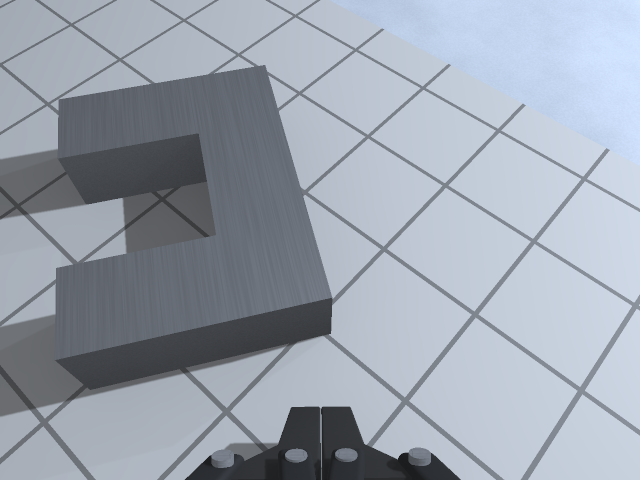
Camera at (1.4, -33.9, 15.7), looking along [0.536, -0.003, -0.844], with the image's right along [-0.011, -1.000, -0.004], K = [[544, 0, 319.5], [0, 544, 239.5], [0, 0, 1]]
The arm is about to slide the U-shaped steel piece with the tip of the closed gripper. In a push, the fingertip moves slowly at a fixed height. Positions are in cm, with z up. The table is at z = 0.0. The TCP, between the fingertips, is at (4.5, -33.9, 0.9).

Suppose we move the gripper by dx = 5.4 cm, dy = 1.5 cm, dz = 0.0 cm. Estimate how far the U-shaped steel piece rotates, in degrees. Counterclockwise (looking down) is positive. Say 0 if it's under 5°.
8

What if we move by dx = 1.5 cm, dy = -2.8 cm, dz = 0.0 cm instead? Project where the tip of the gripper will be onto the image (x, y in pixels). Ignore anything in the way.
(423, 384)

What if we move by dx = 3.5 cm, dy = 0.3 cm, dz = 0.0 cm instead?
(309, 317)

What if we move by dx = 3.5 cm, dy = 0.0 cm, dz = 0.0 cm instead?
(319, 317)
